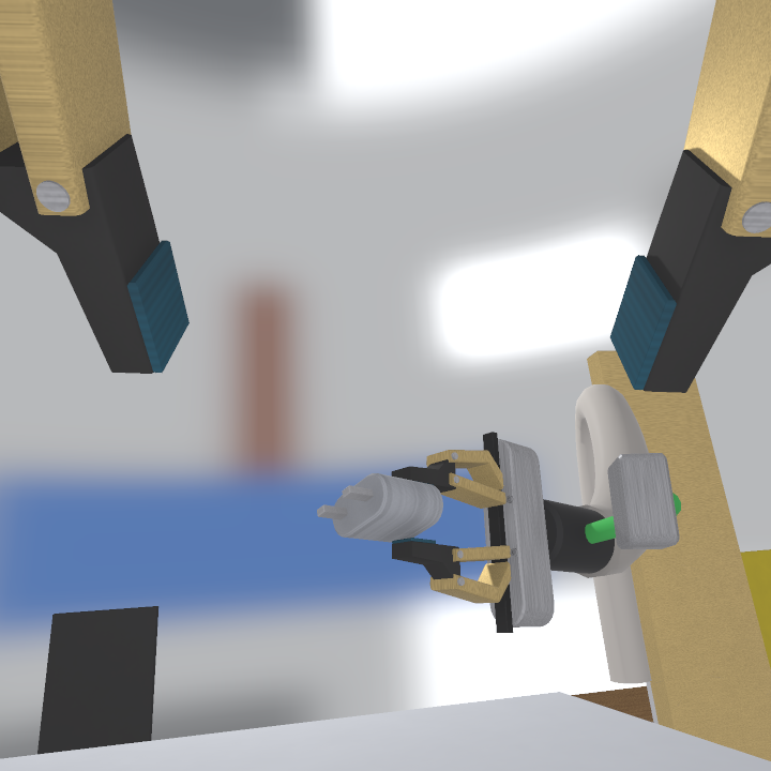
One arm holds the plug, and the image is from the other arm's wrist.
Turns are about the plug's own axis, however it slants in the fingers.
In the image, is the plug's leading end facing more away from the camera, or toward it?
Toward
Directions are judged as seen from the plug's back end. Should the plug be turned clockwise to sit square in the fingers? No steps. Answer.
No
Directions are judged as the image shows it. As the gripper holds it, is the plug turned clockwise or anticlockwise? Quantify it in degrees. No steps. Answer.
Anticlockwise, 18°
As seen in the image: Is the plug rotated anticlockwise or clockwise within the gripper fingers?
Anticlockwise
